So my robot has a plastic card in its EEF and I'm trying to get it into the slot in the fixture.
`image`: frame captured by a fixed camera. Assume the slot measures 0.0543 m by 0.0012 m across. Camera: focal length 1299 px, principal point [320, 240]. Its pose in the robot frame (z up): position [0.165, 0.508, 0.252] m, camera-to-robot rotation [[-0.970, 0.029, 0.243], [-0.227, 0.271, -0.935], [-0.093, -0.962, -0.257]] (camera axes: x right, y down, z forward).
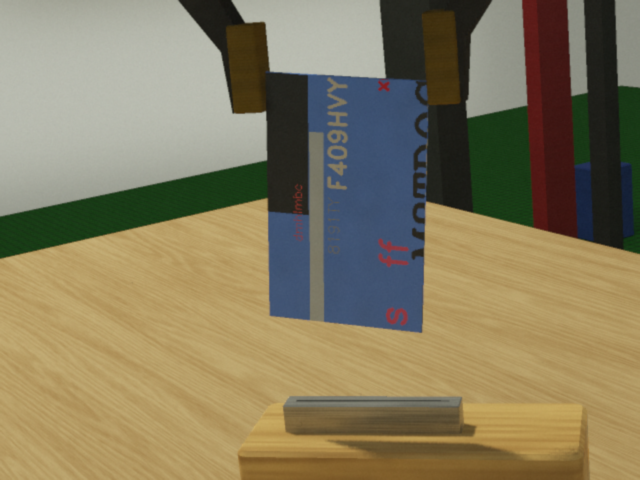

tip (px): [344, 324]
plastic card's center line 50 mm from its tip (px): [345, 183]
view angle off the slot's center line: 68 deg
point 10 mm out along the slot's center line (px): [369, 373]
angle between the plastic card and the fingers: 8 deg
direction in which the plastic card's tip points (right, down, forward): [0.00, 0.94, 0.33]
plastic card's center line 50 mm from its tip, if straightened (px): [331, 181]
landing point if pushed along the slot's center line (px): [352, 402]
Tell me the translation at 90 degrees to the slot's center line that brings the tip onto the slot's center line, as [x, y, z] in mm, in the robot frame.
[-6.6, -1.8, 0.0]
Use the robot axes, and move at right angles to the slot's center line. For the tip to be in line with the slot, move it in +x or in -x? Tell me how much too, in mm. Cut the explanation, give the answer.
-x, 7 mm
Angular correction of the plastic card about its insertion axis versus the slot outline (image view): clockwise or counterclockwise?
counterclockwise
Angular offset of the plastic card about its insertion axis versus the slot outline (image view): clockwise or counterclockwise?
clockwise
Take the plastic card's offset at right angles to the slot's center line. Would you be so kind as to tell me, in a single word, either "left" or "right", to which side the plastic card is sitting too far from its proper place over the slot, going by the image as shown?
left
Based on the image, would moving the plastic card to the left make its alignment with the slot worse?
Yes
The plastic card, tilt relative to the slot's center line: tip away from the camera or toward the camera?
away
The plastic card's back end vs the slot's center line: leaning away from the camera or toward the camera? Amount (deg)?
toward, 4 deg
